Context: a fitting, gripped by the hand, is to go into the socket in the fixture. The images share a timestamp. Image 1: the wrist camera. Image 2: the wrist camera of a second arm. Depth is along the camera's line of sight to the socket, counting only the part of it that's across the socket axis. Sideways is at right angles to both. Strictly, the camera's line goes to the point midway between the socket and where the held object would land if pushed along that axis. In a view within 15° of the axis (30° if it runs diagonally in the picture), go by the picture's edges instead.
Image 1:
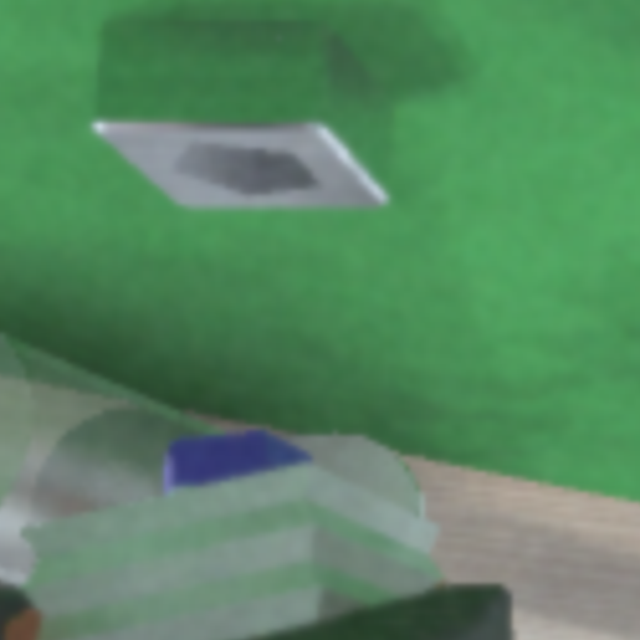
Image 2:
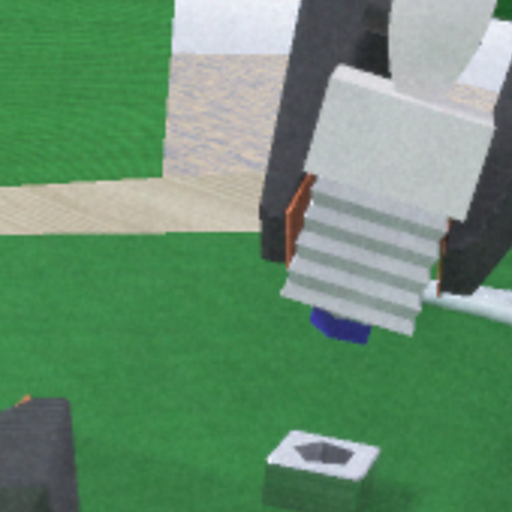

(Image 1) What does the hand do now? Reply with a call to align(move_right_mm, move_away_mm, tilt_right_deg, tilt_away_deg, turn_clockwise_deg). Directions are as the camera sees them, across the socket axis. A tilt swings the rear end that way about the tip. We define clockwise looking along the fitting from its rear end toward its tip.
align(-0.5, -0.2, -8, 5, 10)
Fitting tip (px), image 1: (231, 453)
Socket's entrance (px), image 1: (245, 169)
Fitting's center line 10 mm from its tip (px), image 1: (243, 582)
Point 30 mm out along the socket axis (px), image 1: (217, 556)
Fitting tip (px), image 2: (341, 332)
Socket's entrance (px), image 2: (324, 453)
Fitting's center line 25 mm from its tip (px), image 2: (385, 190)
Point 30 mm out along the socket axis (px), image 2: (345, 285)
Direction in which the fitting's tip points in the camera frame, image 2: [-0.29, 0.89, 0.35]
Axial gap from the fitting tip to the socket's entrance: 22.1 mm
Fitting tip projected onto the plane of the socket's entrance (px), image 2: (326, 454)
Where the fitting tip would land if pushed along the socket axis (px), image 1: (252, 171)
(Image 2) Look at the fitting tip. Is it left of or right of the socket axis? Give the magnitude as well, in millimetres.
0.3 mm right
